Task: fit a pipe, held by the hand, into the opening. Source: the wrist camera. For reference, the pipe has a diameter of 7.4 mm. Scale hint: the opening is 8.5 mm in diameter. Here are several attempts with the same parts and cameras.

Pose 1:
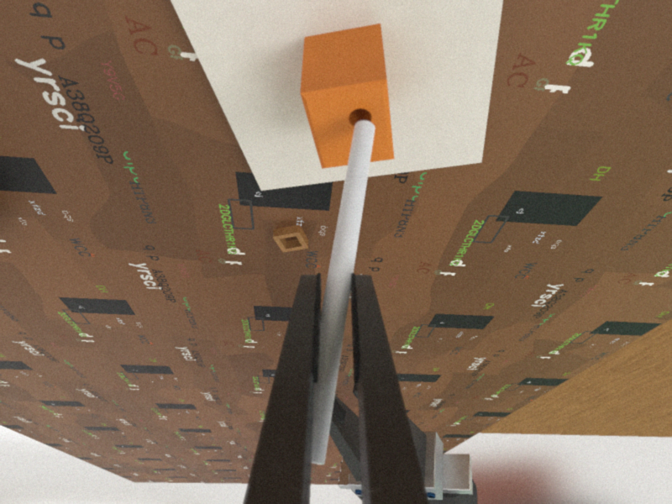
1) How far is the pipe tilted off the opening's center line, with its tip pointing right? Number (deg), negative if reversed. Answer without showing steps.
9
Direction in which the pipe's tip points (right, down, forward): [0.15, -0.88, 0.46]
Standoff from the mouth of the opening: 5.4 mm

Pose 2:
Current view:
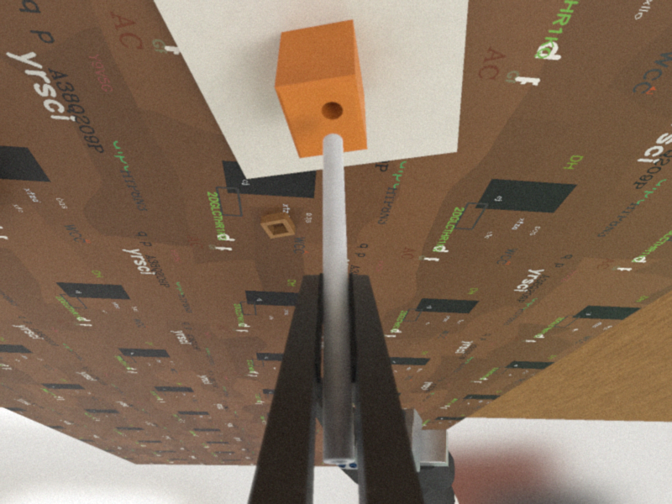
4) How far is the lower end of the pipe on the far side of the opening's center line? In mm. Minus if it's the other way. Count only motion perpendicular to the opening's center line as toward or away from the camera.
2.3
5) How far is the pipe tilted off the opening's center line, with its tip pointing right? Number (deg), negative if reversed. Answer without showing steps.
-1
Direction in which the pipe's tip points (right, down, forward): [-0.02, -0.82, 0.57]
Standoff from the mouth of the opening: 14.5 mm

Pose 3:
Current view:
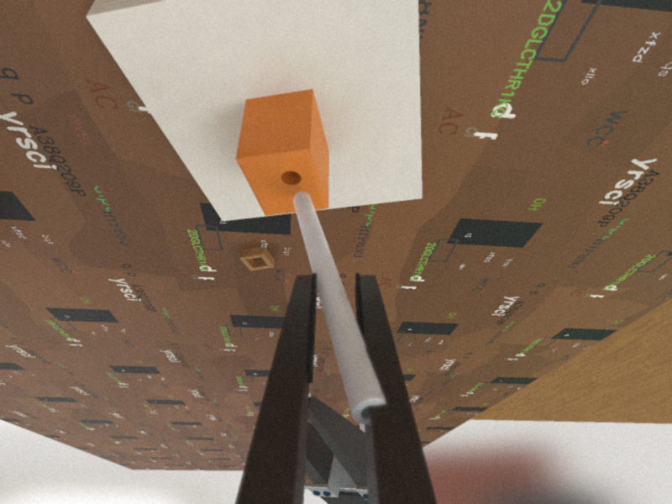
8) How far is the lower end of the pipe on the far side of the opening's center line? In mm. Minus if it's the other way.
4.9
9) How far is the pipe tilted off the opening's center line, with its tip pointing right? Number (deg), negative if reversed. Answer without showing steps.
-8
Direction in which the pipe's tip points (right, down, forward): [-0.19, -0.49, 0.85]
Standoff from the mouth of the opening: 7.1 mm

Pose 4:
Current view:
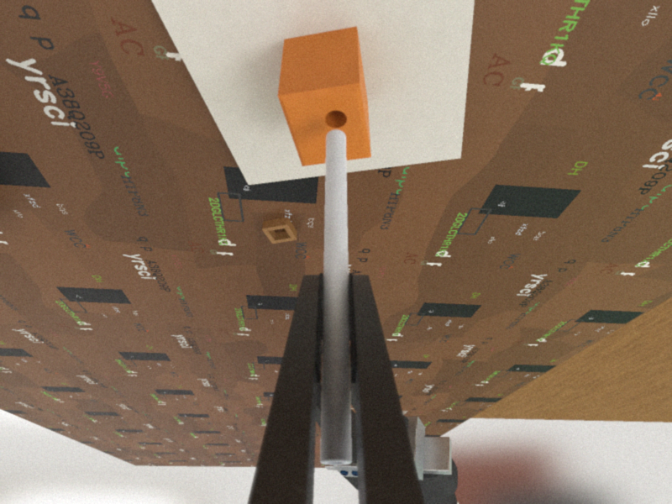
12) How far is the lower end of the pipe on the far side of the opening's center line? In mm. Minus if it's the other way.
0.0
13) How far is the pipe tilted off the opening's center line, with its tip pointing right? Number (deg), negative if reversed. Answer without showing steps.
0
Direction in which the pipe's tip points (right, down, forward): [0.00, -0.84, 0.54]
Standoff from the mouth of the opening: 9.9 mm

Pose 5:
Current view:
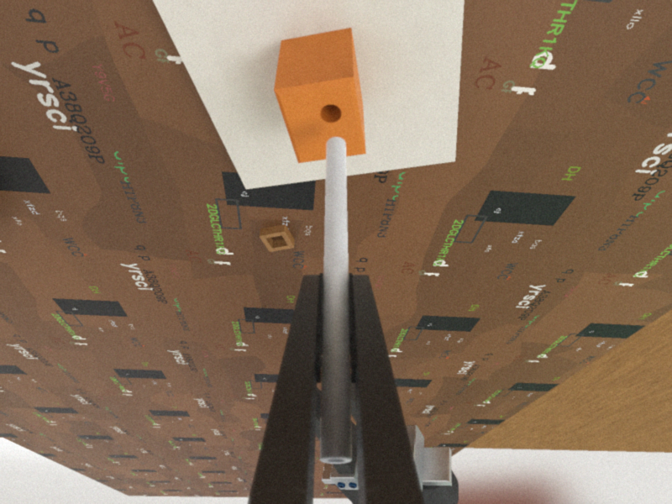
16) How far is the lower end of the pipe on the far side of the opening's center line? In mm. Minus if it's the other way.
3.2
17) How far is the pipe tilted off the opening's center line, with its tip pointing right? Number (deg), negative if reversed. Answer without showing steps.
0
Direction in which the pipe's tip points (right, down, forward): [0.00, -0.81, 0.59]
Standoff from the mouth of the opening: 14.7 mm

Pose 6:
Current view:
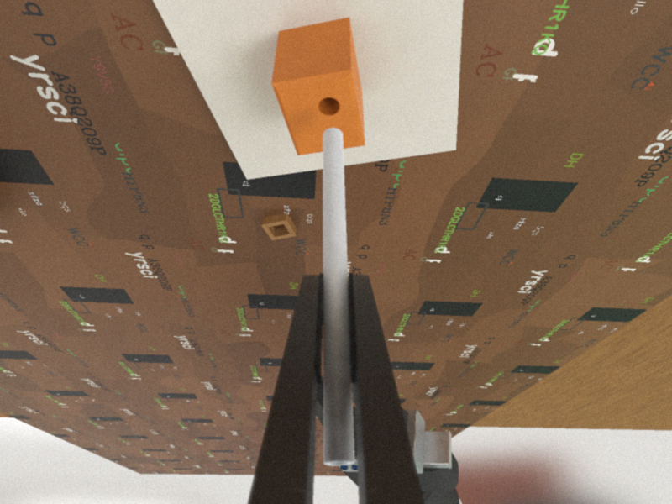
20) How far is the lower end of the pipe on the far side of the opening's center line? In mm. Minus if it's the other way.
-0.2
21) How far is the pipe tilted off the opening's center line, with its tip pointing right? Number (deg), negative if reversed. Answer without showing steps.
-1
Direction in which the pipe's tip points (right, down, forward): [-0.02, -0.85, 0.53]
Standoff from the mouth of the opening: 16.9 mm

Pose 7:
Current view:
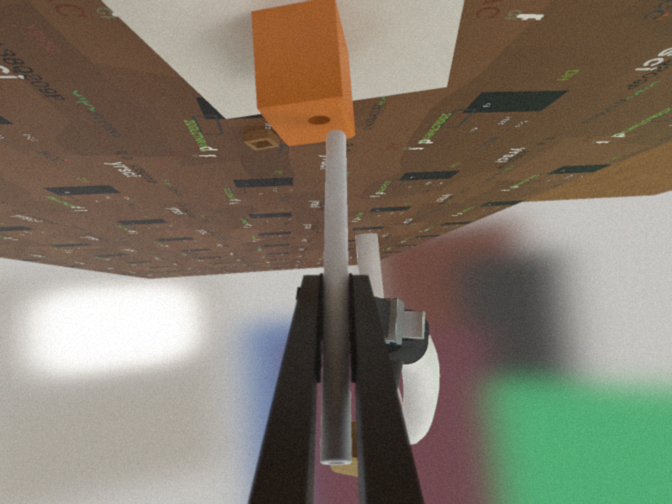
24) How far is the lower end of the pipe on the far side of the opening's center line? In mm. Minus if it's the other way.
0.0
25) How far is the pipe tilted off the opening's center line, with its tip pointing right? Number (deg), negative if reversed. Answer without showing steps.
4
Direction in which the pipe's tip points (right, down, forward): [0.00, -0.84, 0.54]
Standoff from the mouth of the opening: 7.0 mm

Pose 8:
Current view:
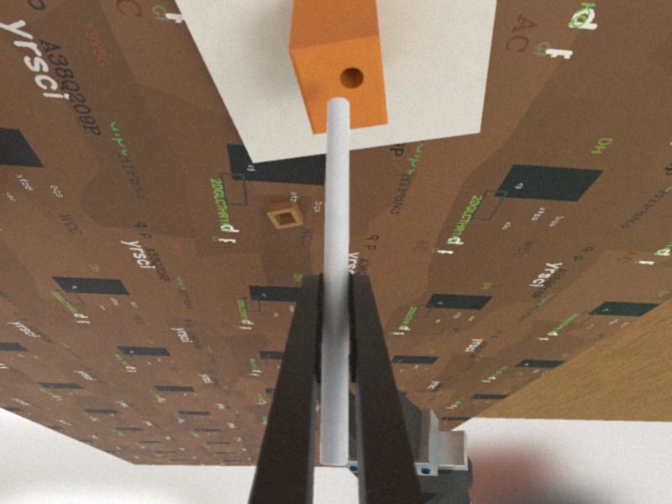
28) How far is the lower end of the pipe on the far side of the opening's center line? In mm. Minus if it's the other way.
0.3
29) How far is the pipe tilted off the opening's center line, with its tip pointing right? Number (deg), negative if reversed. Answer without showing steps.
1
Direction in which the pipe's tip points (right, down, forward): [0.01, -0.96, 0.29]
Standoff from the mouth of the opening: 13.3 mm
